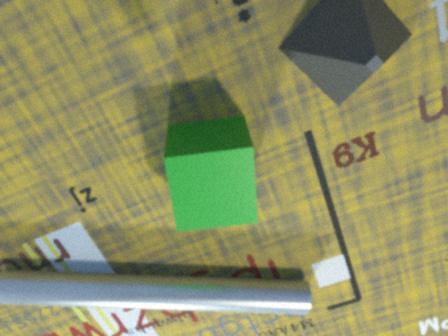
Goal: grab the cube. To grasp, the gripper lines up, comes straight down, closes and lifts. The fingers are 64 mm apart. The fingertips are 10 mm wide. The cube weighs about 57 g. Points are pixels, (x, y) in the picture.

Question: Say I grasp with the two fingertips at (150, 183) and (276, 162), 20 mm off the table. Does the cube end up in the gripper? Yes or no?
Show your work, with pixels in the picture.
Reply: Way in: clear.
The fingers overlap it by 20 mm from their tips.
Width at the pads: 39 mm
Once gripped, the pads press on it head-on.
Weight: about 57 g
Center of mass: (211, 172), 1 mm horizontally from the middle of where it's gripped
The pads can hold that.
Answer: Yes
